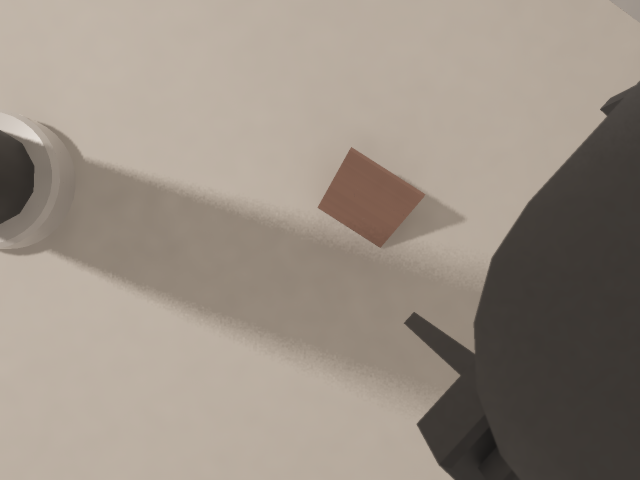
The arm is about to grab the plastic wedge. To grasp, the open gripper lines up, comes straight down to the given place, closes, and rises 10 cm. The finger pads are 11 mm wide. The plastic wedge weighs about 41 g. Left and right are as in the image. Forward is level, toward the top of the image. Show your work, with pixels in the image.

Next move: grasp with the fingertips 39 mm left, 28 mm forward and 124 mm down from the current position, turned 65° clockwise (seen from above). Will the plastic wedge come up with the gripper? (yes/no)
Open fingertips: (290, 167) and (423, 210)
Their height above the table: 24 mm
Way in: clear.
The fingers overlap it by 21 mm from their tips.
Width at the pads: 51 mm
Once gripped, the pads press on it about 10° from head-on.
Weight: about 41 g
Center of mass: (370, 195), 6 mm horizontally from the middle of where it's gripped
The pads can hold that.
Answer: yes
